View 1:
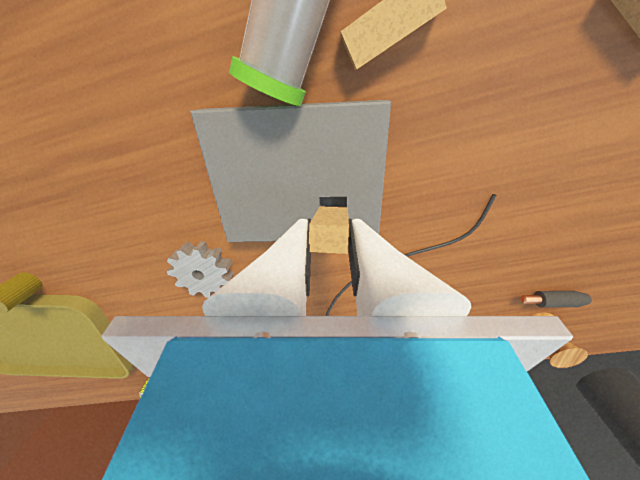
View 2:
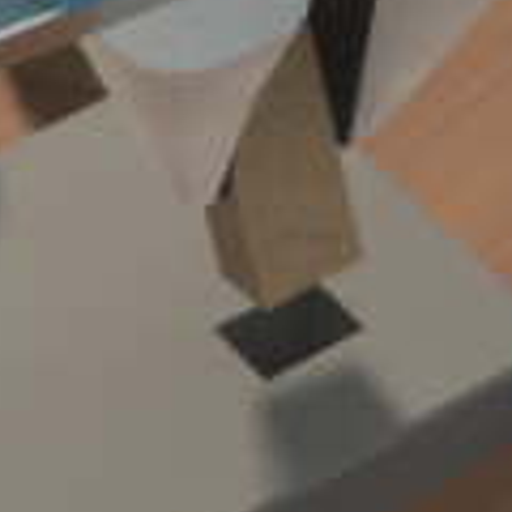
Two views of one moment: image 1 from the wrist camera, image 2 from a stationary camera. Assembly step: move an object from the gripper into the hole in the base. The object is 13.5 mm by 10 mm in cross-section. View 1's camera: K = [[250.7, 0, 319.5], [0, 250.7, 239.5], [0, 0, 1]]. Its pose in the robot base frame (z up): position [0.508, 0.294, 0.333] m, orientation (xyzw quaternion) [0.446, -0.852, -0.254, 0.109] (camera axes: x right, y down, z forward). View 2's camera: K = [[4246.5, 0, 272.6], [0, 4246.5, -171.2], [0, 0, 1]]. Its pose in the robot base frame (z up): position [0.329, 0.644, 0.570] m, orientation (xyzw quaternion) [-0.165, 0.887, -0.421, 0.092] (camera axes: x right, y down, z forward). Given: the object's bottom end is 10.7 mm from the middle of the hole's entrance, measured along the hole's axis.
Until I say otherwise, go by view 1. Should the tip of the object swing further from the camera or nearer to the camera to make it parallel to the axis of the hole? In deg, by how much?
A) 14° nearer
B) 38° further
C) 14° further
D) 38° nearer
A
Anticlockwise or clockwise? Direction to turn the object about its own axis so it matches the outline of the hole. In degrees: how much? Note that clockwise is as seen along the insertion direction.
anticlockwise, 3°
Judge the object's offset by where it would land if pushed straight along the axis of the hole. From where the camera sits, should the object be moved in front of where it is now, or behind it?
in front
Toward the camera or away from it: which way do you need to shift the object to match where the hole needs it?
Toward
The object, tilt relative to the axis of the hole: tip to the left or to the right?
right
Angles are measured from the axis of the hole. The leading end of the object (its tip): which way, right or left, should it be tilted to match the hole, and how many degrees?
Left, 3°
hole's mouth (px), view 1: [332, 206]
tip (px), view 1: [333, 217]
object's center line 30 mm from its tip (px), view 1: [329, 235]
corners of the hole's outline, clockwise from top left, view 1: [318, 197], [346, 196], [346, 215], [319, 216]
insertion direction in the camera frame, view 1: [0.04, -0.53, 0.85]
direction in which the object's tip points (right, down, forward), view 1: [0.10, -0.30, 0.95]
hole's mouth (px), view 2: [289, 328]
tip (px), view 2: [292, 267]
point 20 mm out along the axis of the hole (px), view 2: [285, 204]
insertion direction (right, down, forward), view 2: [0.02, 0.78, 0.63]
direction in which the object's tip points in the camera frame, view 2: [0.20, 0.86, 0.47]
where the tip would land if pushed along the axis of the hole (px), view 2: [294, 332]
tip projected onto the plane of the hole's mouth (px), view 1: [333, 208]
